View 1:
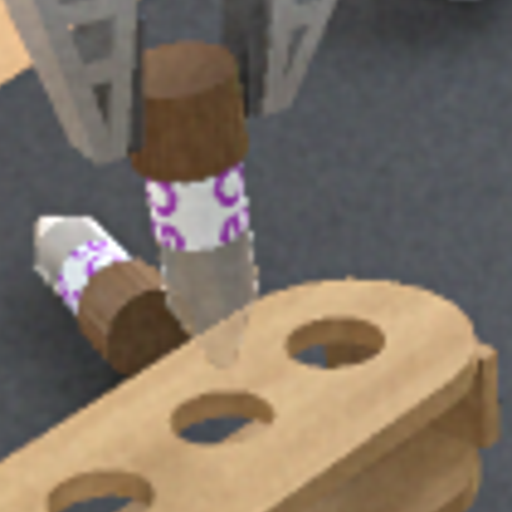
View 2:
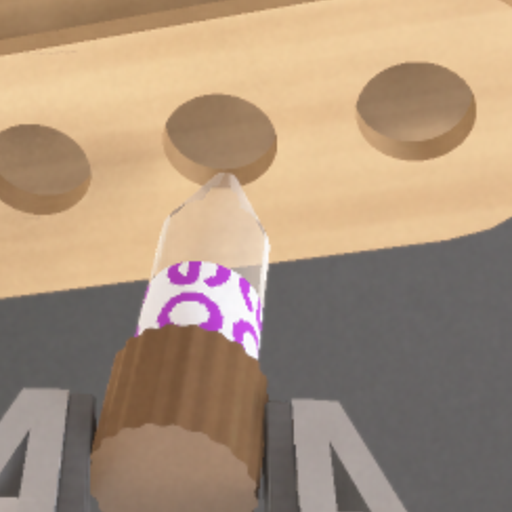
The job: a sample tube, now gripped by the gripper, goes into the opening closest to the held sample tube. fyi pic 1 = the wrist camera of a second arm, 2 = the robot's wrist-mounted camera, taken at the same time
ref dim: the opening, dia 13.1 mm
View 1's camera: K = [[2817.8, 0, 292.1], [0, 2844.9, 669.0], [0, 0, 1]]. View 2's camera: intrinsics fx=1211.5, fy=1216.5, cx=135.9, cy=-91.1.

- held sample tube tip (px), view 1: (223, 363)
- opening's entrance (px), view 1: (221, 417)
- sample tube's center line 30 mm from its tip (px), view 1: (188, 142)
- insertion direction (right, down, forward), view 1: [0.06, 0.81, 0.59]
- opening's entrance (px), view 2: (219, 142)
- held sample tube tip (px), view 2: (225, 182)
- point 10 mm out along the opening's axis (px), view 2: (215, 198)
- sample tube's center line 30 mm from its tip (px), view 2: (187, 398)
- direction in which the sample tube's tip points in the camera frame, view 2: [0.18, -0.42, 0.89]
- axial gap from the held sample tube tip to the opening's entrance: 7 mm
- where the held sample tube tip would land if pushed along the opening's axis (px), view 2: (227, 142)
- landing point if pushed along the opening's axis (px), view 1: (228, 415)
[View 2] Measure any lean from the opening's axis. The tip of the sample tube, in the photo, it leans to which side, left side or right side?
right
